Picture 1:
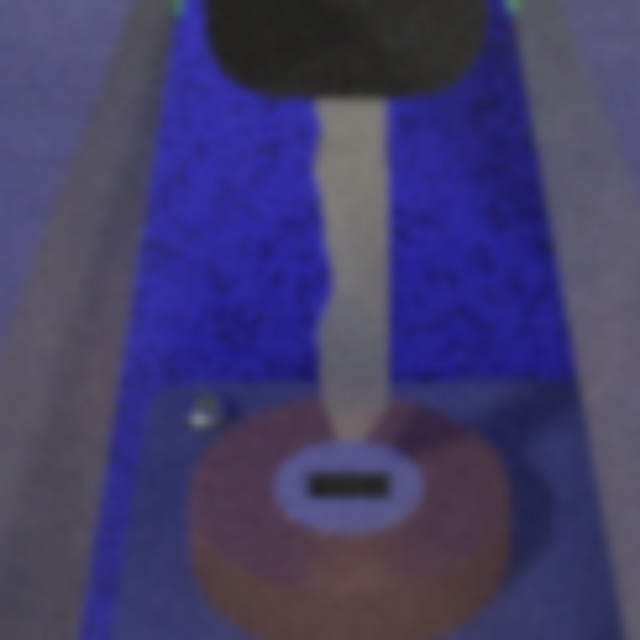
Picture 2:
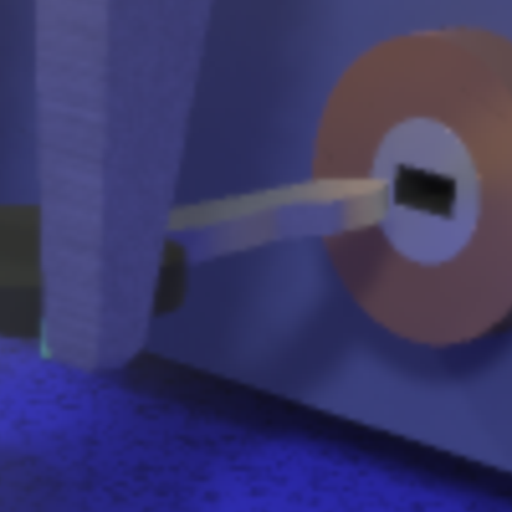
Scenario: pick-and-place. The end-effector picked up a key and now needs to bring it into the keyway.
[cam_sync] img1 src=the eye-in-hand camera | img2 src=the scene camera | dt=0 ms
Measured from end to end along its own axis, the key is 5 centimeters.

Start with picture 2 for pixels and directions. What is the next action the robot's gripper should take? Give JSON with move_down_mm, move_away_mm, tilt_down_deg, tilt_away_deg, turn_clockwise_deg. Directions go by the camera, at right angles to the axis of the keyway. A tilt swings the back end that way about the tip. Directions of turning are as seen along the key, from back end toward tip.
{"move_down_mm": 0.2, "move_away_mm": -0.1, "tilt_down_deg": 0, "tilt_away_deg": 0, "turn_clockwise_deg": 0}
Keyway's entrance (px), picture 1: (348, 485)
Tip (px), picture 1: (350, 429)
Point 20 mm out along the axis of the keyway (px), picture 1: (346, 258)
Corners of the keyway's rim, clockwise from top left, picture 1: (307, 473), (389, 472), (391, 498), (306, 499)
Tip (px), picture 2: (380, 197)
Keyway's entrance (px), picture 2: (424, 191)
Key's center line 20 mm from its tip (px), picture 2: (206, 232)
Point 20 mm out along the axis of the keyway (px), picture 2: (254, 225)
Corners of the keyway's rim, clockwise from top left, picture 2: (396, 162), (456, 178), (453, 220), (393, 203)
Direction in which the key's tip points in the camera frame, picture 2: [0.75, -0.23, 0.62]
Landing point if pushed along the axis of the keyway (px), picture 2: (423, 188)
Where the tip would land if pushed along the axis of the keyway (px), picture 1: (351, 486)
